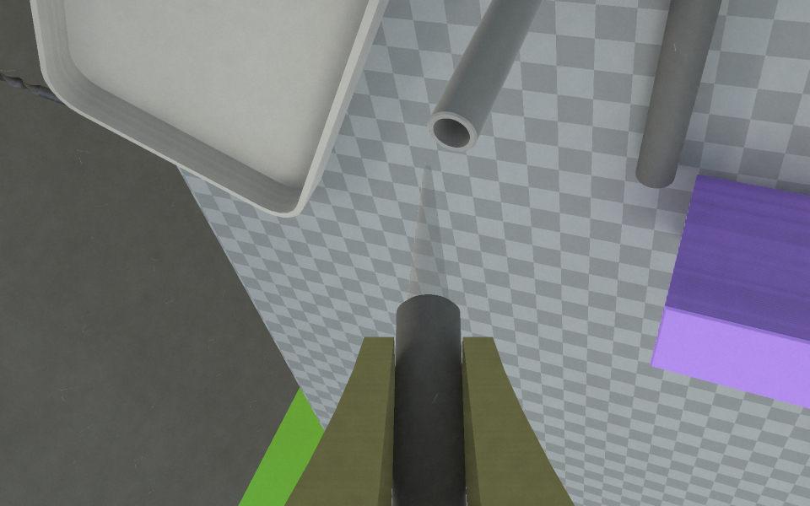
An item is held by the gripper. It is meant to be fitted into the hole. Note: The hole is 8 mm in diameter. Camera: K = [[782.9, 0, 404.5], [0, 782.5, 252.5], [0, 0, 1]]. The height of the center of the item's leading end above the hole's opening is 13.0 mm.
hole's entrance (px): (451, 133)
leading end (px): (427, 168)
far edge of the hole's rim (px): (445, 144)
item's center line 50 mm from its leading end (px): (428, 409)
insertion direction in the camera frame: [0.37, -0.76, 0.53]
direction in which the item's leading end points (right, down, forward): [0.01, -0.82, 0.58]
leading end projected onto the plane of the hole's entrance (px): (450, 122)
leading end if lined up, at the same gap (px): (428, 178)
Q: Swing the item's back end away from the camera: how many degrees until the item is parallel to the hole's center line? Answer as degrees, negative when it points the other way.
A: +6.6
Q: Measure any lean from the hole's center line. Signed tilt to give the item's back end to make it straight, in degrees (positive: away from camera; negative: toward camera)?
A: +6.6°
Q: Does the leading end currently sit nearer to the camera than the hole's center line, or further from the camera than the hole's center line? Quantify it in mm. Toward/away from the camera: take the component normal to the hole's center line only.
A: nearer, 3 mm
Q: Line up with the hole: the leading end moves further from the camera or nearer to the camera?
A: further
